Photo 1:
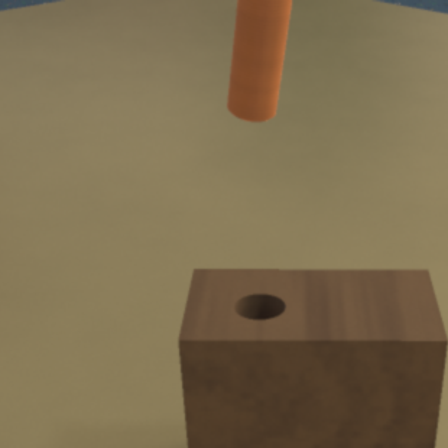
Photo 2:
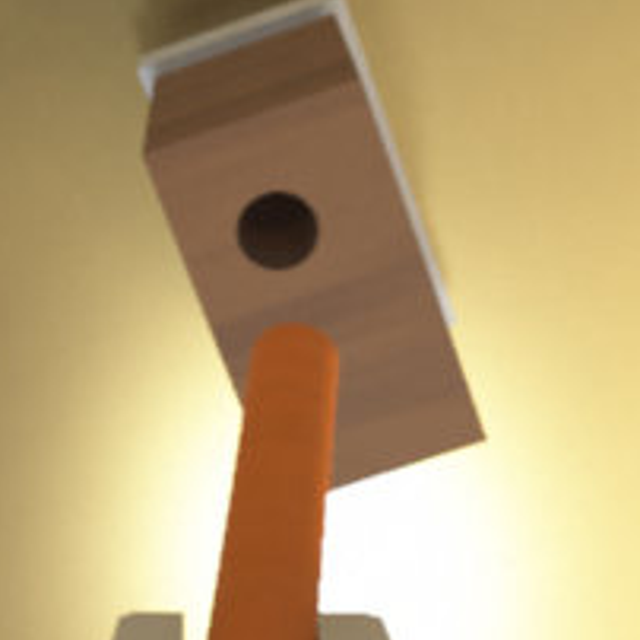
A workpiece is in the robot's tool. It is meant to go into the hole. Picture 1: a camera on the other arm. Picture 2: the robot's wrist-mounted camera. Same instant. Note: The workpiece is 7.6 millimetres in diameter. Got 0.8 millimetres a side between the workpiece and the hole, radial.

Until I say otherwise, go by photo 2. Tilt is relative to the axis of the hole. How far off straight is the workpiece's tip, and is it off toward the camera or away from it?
10°, toward the camera
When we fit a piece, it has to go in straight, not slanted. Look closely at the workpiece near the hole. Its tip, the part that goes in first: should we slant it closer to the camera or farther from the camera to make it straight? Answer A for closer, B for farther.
B
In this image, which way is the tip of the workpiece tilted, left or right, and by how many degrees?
Right, 8 degrees
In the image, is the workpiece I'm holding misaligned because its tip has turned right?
Yes
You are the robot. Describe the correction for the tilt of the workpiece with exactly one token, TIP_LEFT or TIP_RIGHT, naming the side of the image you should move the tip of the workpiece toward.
TIP_LEFT
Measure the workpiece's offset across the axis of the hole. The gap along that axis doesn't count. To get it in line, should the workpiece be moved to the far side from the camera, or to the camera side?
To the far side from the camera, 1 mm.
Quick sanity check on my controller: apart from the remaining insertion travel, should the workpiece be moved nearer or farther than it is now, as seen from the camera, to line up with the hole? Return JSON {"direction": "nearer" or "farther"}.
{"direction": "farther"}
